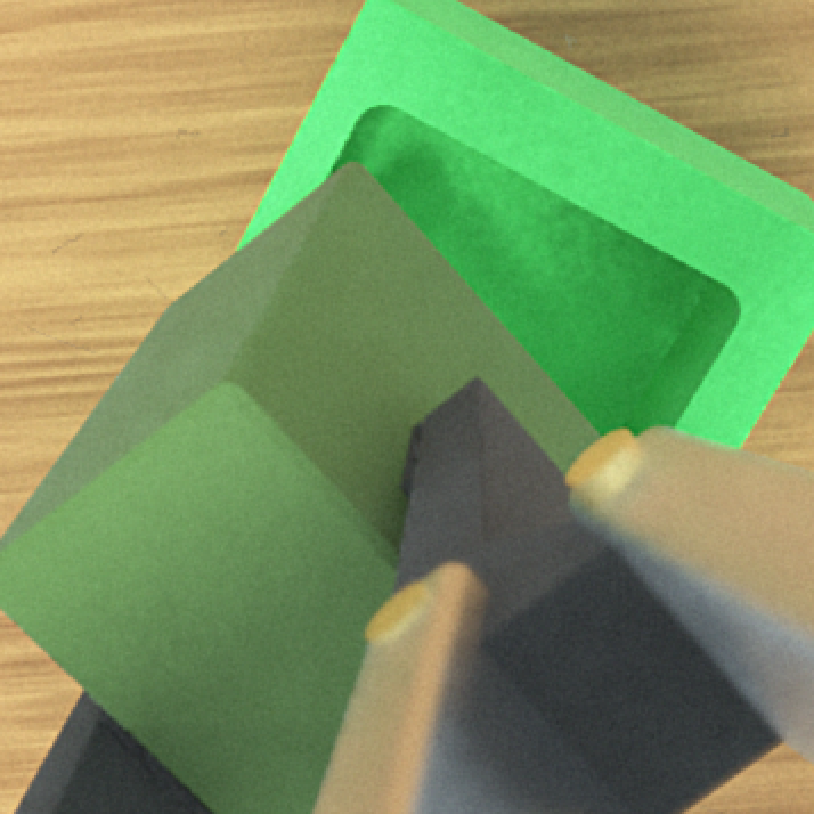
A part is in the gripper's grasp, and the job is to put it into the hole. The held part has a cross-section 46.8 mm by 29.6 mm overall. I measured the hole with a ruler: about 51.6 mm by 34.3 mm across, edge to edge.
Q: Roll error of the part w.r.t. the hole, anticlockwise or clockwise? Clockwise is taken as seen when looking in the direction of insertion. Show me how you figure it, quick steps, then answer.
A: Across its leading end, its midline runs from x=261, y=239 to x=523, y=527
Matched to the hole, that would run from x=217, y=293 to x=571, y=478
So it's rolled about 22° clockwise
=> Clockwise

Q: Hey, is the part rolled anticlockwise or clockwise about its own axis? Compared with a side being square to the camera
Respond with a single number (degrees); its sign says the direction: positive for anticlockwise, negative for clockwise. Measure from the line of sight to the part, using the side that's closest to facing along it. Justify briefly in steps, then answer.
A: Across its leading end, its midline runs from x=261, y=239 to x=523, y=527
Square to the camera, that would run from x=205, y=322 to x=585, y=451
So it's rolled about 32° clockwise
=> -32

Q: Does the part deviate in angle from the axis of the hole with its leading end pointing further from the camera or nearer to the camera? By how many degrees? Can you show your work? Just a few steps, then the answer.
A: If it were straight, the part would be seen about 19° from end-on
It's seen about 27° from end-on
Its rear end leans 27 - 19 = 8° further from the camera, so its leading end points nearer to the camera
=> 8° nearer

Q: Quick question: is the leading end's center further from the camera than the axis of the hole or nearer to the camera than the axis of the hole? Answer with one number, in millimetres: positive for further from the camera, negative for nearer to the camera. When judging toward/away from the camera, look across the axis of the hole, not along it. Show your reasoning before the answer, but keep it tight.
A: Leading end at x=396, y=387, hole at x=495, y=320
Gap along the axis ≈ 13.4 mm
Pushed straight in, it lands at x=405, y=351
Its miss has a component of 44.9 px further from the camera
Scale that way ≈ 7.95 px/mm
Offset = 44.9 / 7.95 = 5.6 mm
=> 5.6

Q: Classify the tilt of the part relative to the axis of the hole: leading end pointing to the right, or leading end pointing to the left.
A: Right

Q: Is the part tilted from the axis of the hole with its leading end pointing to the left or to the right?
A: Right

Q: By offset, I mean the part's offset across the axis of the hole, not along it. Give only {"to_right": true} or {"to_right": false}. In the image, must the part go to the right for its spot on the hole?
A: {"to_right": true}

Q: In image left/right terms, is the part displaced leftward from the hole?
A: Yes

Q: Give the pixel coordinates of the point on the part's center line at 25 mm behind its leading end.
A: x=358, y=498

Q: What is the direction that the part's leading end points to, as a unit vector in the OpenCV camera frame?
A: [0.08, -0.37, 0.93]
